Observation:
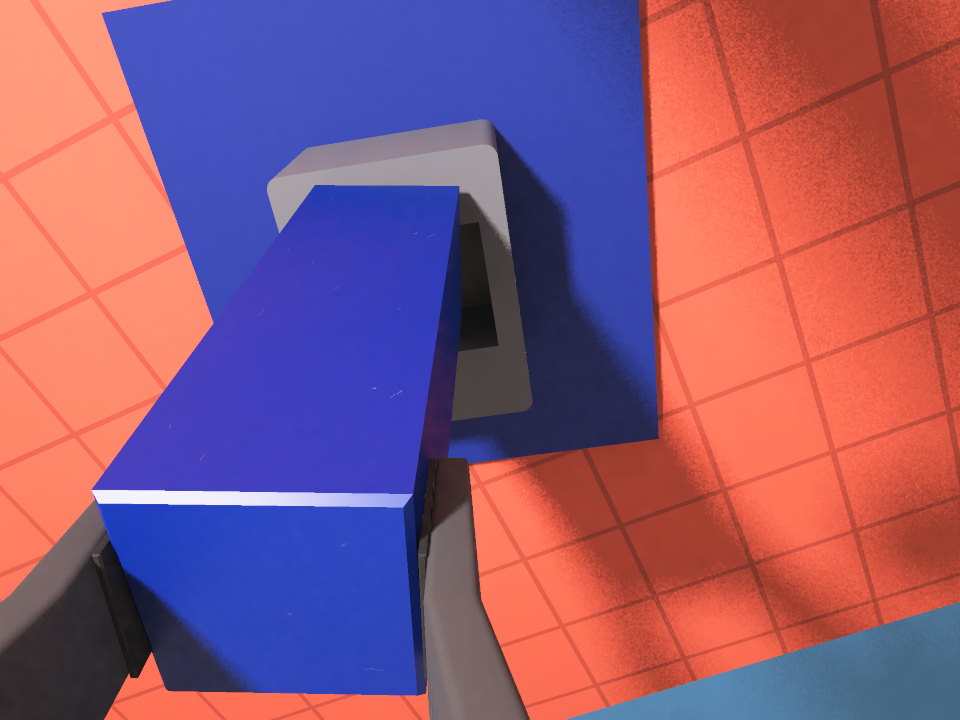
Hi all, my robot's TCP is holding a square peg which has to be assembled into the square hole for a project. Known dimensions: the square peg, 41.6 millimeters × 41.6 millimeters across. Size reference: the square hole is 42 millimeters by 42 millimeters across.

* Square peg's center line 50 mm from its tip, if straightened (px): (369, 318)
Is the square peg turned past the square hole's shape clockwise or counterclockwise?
clockwise
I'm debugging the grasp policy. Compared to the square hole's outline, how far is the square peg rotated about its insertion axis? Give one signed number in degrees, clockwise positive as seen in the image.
9°
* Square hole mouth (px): (423, 296)
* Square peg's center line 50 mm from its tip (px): (366, 330)
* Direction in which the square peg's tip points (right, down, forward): [0.02, -0.51, 0.86]
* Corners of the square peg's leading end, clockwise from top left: (320, 187), (455, 188), (457, 310), (334, 308)
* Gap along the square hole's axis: 1.8 mm
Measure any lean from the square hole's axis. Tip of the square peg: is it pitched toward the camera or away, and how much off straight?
Toward, 4°
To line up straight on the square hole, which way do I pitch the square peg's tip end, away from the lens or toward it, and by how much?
Away from the lens, 4°
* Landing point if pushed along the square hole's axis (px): (392, 249)
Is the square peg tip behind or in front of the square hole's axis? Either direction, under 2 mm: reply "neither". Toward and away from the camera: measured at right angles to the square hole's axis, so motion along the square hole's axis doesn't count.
In front
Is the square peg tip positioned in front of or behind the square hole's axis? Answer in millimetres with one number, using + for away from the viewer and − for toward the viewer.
-12.3
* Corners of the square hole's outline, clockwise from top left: (342, 242), (478, 222), (498, 345), (373, 363)
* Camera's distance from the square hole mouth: 22.4 cm
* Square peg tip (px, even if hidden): (392, 251)
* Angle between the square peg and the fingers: 5°
